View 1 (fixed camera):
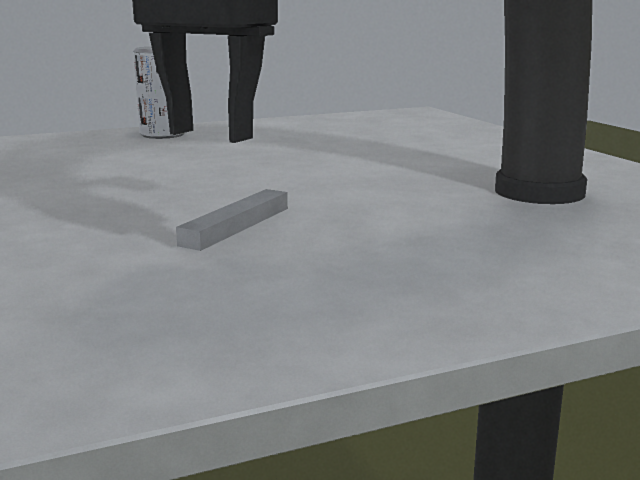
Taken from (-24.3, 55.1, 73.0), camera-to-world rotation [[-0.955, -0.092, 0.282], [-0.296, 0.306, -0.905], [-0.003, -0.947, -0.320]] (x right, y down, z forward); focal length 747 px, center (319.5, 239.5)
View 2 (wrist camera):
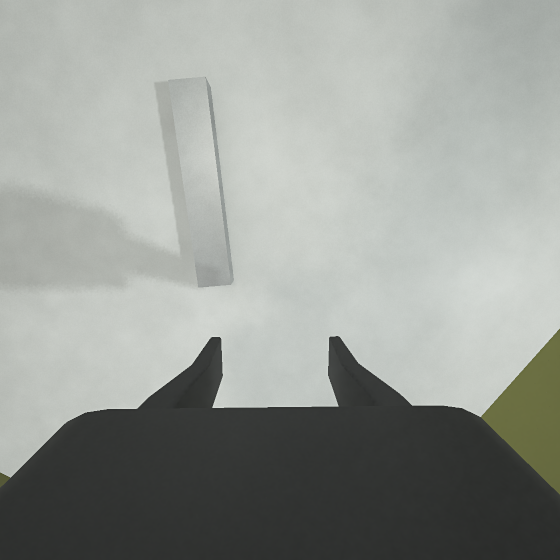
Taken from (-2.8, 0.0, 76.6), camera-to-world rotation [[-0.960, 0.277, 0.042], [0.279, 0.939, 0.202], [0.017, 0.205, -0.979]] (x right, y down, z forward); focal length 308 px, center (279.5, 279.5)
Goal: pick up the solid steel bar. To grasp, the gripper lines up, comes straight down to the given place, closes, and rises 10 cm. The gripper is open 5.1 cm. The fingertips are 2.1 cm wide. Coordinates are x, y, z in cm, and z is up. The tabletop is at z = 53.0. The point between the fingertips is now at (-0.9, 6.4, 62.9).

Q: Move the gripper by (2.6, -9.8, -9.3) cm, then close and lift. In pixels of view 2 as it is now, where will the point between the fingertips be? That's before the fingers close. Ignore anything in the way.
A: (202, 186)

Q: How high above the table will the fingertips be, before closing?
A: 0.6 cm

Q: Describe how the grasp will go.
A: It's held firmly, and lifts cleanly.
